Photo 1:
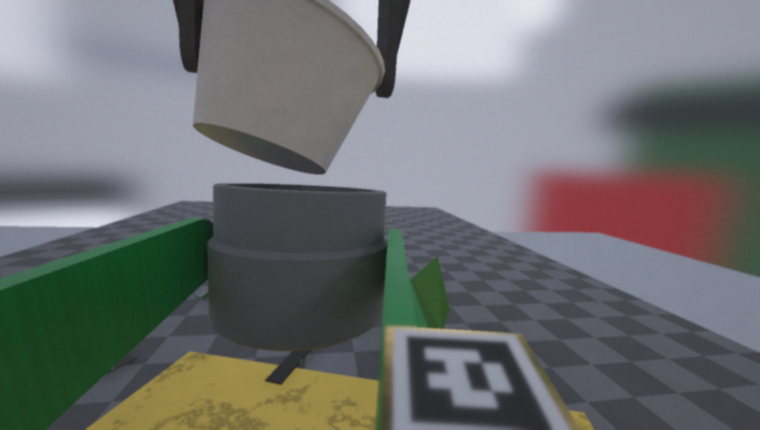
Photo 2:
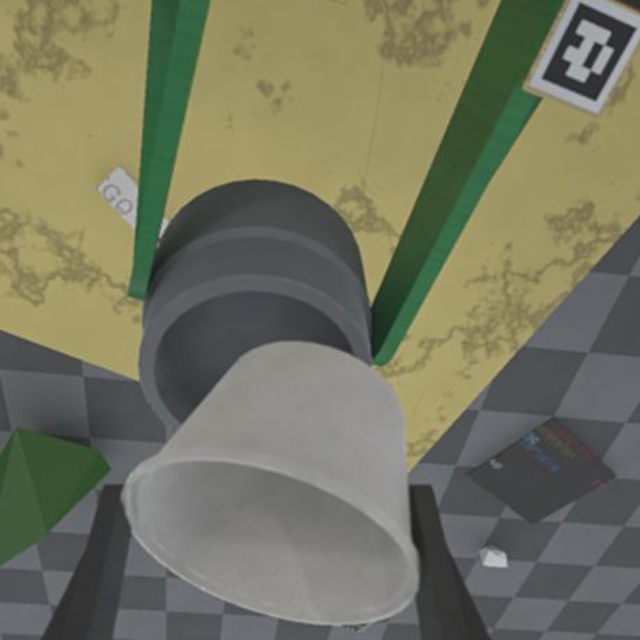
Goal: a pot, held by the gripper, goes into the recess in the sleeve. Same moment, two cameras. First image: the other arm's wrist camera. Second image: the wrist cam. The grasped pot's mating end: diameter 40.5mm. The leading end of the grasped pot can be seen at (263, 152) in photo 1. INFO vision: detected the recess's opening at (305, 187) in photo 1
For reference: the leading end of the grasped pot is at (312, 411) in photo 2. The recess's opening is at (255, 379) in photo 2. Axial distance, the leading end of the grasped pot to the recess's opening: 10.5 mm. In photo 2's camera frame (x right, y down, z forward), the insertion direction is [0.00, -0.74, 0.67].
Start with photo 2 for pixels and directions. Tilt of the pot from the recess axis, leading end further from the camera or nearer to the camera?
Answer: nearer

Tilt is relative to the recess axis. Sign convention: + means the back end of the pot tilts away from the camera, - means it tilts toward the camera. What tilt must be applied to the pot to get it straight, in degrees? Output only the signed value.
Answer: -7

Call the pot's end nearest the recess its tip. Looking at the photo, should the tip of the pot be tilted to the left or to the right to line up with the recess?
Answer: To the left.
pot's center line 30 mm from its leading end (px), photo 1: (292, 65)
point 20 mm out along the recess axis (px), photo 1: (306, 125)
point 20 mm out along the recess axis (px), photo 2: (253, 440)
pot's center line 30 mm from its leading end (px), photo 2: (275, 523)
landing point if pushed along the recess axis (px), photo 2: (311, 380)
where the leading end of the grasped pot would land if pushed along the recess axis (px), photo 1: (263, 185)

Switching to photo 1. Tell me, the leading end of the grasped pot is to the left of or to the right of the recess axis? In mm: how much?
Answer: left, 13 mm
